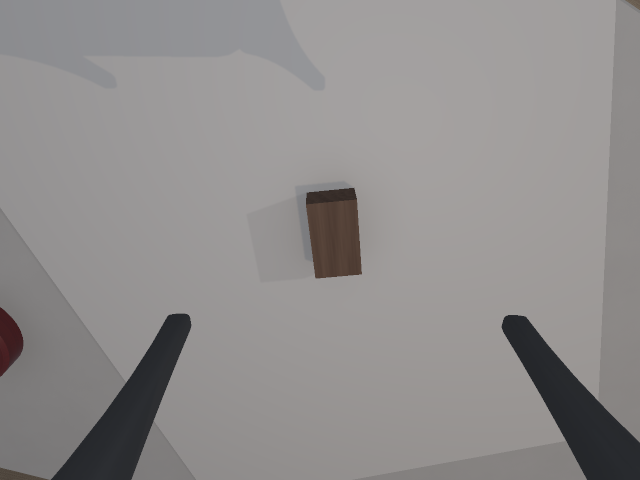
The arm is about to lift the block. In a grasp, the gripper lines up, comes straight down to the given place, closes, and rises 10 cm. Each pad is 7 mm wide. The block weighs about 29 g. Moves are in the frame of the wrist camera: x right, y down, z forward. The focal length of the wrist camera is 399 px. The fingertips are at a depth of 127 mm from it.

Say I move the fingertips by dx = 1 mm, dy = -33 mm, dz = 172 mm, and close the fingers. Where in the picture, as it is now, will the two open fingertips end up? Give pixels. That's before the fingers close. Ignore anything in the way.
[266, 230] and [399, 231]

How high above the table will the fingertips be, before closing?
6 mm

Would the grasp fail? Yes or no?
No
